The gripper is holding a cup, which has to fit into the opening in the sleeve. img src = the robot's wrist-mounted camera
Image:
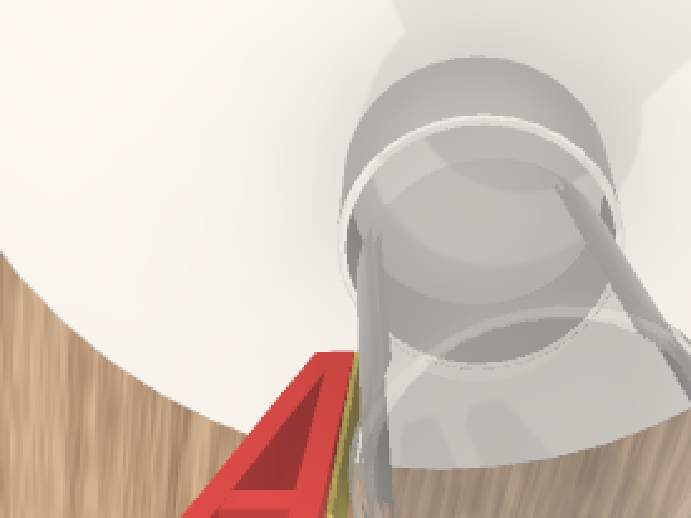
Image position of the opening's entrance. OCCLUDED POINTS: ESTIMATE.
(481, 250)
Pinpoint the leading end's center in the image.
(485, 276)
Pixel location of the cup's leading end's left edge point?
(357, 293)
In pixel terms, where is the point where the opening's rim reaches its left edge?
(346, 260)
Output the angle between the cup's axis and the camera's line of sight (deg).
31°
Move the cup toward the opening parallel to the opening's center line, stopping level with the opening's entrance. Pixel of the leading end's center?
(481, 224)
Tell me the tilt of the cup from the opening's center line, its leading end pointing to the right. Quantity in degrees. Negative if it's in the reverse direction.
-7
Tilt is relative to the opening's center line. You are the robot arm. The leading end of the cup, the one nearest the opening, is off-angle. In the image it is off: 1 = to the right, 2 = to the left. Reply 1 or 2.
2
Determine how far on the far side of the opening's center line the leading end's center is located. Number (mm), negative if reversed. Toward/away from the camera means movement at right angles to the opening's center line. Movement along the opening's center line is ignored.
-4
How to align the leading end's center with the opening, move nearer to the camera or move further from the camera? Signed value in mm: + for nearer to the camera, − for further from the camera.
-4
